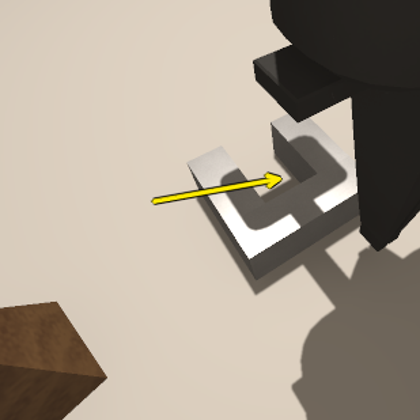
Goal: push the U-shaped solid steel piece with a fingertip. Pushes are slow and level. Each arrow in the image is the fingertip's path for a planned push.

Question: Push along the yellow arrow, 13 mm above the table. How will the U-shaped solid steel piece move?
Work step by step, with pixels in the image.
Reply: The push goes from (154, 201) to (278, 178).
In the image, it goes mostly right.
The center of mass is at (284, 192).
The push's line passes above the center of mass.
Pushing right, above the center of mass, turns it clockwise.
Answer: It slides, and turns clockwise by about 15° (seen from above).
